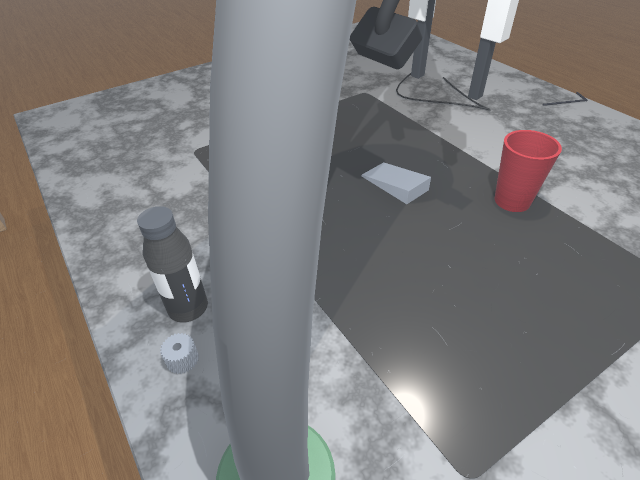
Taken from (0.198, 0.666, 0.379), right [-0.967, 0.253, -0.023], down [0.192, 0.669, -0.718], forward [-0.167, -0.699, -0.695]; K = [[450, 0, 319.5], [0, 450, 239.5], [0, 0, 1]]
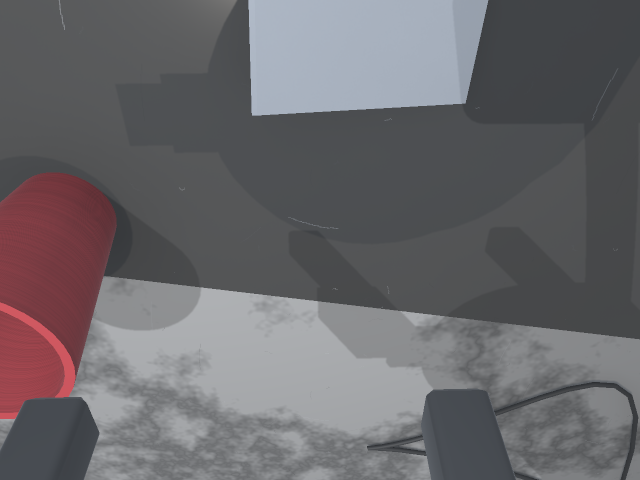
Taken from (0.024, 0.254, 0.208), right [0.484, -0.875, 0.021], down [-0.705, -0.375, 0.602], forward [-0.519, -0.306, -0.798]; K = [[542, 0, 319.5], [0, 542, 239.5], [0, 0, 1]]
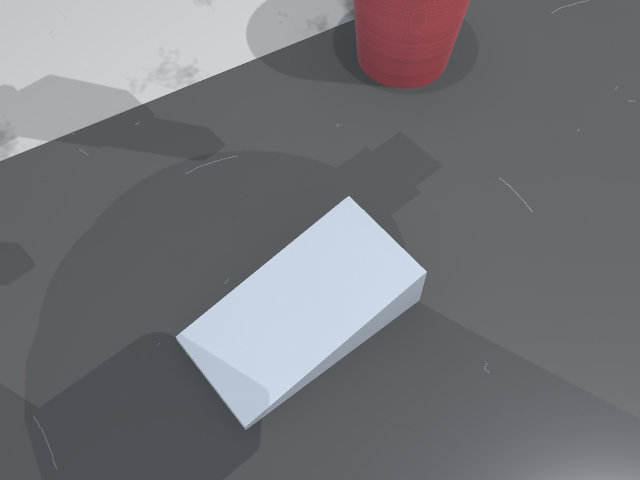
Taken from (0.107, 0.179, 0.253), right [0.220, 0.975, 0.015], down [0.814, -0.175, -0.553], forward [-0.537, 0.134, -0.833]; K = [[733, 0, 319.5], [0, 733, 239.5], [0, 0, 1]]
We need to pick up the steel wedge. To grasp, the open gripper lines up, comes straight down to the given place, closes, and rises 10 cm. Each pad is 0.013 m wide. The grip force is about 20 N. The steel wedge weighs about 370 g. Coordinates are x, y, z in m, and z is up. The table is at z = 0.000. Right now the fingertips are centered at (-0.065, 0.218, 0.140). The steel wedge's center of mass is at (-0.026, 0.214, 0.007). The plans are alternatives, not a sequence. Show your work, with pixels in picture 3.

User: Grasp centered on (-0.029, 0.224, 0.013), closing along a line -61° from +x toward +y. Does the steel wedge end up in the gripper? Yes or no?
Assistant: Open fingertips: (278, 327) and (407, 227)
Their height above the table: 0.013 m
Way in: clear.
The fingers overlap it by 0.009 m from their tips.
They meet a corner or a slope.
That's too steep for friction to hold.
Answer: No

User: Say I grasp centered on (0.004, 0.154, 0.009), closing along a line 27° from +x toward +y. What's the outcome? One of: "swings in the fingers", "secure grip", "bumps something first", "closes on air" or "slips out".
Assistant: Open fingertips: (123, 330) and (231, 471)
Their height above the table: 0.009 m
Way in: clear.
Between the pads: nothing. They close 0.032 m to the side of it.
Answer: closes on air

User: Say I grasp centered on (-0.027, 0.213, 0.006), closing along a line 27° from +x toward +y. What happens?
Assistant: Open fingertips: (265, 238) and (377, 355)
Their height above the table: 0.006 m
Way in: clear.
The fingers overlap it by 0.011 m from their tips.
Width at the pads: 0.044 m
Once gripped, the pads press on it head-on.
Weight: about 370 g
Center of mass: (322, 295), 0.000 m horizontally from the middle of where it's gripped
The pads can hold that.
Answer: It's held firmly, and lifts cleanly.

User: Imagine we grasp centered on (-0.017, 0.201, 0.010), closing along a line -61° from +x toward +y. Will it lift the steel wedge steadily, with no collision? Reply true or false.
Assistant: Open fingertips: (221, 374) and (358, 267)
Their height above the table: 0.010 m
Way in: a finger hits the steel wedge at (388, 243).
Answer: false
